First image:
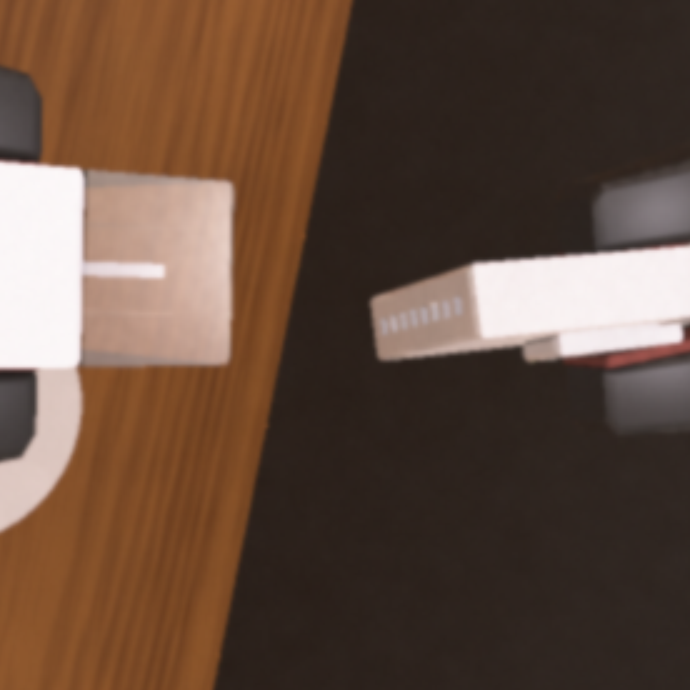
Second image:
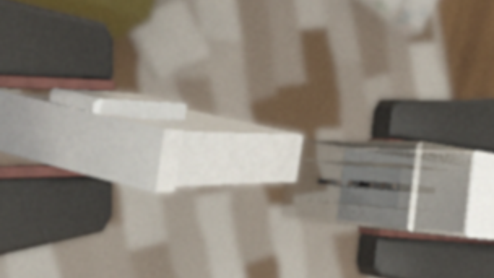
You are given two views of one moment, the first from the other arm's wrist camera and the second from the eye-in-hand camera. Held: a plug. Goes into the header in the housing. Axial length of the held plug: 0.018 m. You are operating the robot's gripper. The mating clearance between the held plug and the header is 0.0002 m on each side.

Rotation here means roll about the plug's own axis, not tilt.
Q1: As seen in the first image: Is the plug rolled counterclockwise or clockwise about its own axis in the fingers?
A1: counterclockwise
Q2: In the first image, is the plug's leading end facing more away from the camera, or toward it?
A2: toward
